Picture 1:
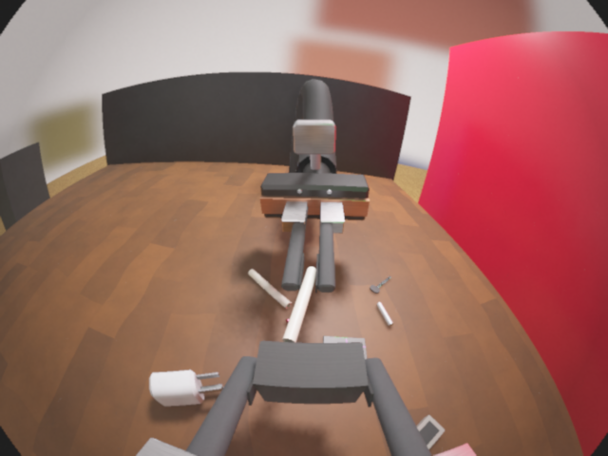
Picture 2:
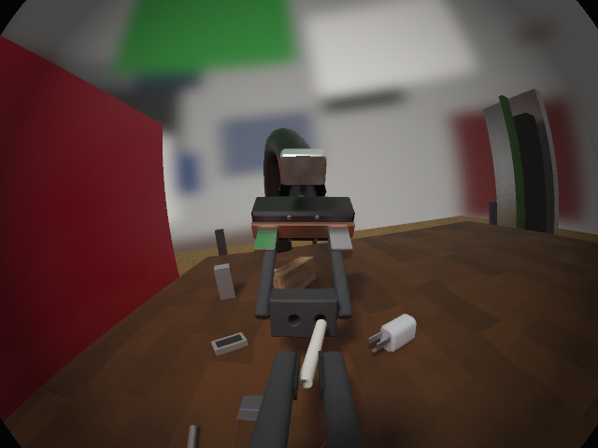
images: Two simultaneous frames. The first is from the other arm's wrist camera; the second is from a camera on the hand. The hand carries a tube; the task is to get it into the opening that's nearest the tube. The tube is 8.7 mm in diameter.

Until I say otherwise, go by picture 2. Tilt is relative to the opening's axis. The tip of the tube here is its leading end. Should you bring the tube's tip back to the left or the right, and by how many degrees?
The left, 11.5°

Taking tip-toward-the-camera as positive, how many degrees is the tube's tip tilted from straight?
-2.1 degrees
